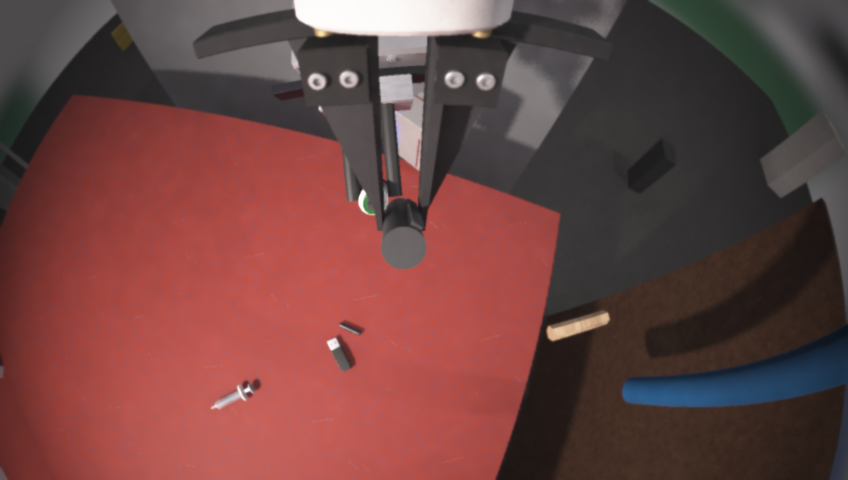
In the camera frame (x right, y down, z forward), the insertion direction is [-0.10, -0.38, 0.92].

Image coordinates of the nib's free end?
[372, 207]

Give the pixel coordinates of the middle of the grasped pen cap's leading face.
[400, 213]

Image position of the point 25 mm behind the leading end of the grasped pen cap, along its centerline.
[401, 226]

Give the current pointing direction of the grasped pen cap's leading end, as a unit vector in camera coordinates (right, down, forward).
[-0.09, -0.33, 0.94]

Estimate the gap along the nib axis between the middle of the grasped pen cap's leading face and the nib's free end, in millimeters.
3.2

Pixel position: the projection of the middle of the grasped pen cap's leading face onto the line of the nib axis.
[371, 209]

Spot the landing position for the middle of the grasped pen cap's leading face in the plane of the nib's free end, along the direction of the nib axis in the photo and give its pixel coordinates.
[400, 211]

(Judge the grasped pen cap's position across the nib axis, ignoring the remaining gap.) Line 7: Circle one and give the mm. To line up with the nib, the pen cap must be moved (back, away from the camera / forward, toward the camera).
Forward, toward the camera, 1.6 mm

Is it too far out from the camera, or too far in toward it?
Too far out from the camera, 1.6 mm.

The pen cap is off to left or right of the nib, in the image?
Right

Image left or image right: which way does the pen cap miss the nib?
Image right

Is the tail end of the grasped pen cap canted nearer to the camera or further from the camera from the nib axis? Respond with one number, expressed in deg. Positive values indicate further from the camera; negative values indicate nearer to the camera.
-3

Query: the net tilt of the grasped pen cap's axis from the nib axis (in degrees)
3
